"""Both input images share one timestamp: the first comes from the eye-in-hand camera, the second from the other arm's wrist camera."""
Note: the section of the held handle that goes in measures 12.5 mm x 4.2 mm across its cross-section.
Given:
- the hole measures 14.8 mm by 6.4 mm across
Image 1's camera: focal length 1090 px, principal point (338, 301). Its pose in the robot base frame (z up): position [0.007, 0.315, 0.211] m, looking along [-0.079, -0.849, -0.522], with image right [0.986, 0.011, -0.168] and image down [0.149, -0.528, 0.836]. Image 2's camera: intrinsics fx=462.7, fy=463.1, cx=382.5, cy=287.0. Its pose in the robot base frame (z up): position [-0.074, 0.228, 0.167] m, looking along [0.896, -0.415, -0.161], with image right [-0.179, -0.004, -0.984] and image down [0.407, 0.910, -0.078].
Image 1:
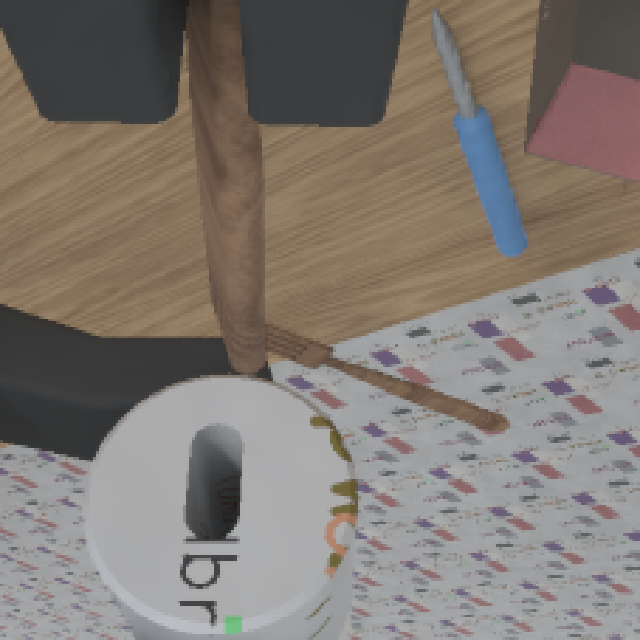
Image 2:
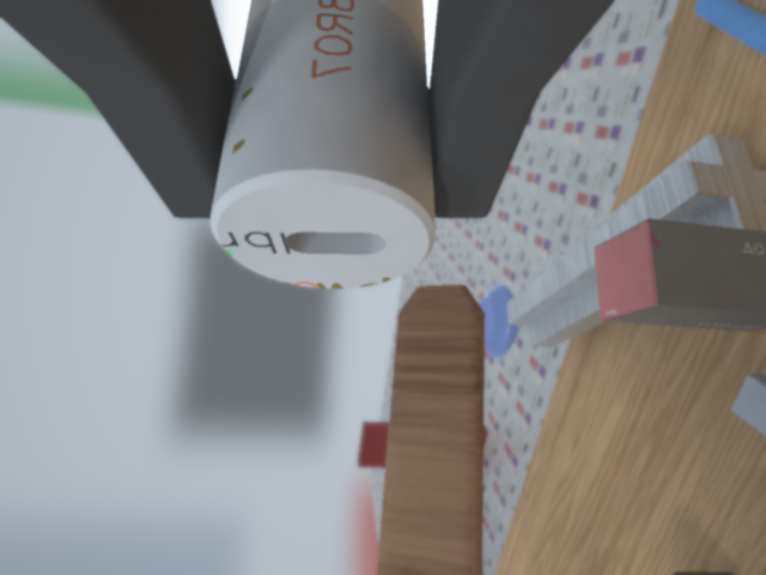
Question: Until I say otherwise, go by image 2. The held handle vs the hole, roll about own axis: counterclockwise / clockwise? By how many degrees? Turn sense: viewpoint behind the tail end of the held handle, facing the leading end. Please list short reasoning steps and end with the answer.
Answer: Across its leading end, its midline runs from (416, 289) to (467, 287)
Matched to the hole, that would run from (416, 285) to (467, 290)
So it's rolled about 19° counterclockwise
So: Counterclockwise, 19°
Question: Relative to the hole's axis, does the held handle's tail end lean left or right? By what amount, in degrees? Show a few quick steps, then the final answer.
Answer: Leading end at (441, 288)
30 mm back along its center line: (431, 514)
If it were straight, that would be at (454, 516)
The difference has a component of 22.0 px left
At about 8.27 px/mm, that's 22.0 / 8.27 = 2.7 mm
Its tail end leans asin(2.7 / 30) = 5° that way, so its leading end points right
So: Left, 5°
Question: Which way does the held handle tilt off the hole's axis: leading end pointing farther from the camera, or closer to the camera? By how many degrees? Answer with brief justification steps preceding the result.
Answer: If it were straight, the held handle would be seen about 66° from end-on
It's seen about 68° from end-on
Its tail end leans 68 - 66 = 2° farther from the camera, so its leading end points closer to the camera
So: Closer, 2°
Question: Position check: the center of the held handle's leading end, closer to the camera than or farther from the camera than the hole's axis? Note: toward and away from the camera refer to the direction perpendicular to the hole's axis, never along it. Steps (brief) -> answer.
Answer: Image 2: leading end at (441, 288), hole at (335, 243)
Image 1: leading end at (238, 341), hole at (214, 480)
Let g be the gap along the axis, d the offset away from image 2's camera, and s the offset to the right in image 2
s ≈ 15.6 mm
In image 2 it looks 5.5 mm out along the axis: 0.87 g + 0.49 d - 0.06 s = 5.5
In image 1 it looks 6.4 mm across the axis (right is positive): 0.97 d + 0.23 s = 6.4
Solving: g = 5.8 mm, d = 2.9 mm
So: Farther
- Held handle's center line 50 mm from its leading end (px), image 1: (222, 81)
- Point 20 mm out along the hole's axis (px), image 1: (198, 404)
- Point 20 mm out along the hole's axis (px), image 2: (328, 379)
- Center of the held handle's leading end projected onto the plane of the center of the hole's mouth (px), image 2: (439, 252)
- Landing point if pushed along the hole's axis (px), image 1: (242, 364)
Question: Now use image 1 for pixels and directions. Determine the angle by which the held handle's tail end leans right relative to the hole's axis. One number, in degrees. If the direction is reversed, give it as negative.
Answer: 1
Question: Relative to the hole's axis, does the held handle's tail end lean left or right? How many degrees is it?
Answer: Right, 1°
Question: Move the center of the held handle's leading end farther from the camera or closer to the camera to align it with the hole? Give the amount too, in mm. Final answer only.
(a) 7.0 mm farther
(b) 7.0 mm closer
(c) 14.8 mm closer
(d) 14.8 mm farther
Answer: c
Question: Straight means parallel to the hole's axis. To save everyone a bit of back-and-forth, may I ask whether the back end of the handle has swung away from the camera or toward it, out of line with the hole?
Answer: Toward
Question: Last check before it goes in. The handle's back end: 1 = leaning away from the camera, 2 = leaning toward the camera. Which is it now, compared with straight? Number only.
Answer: 2
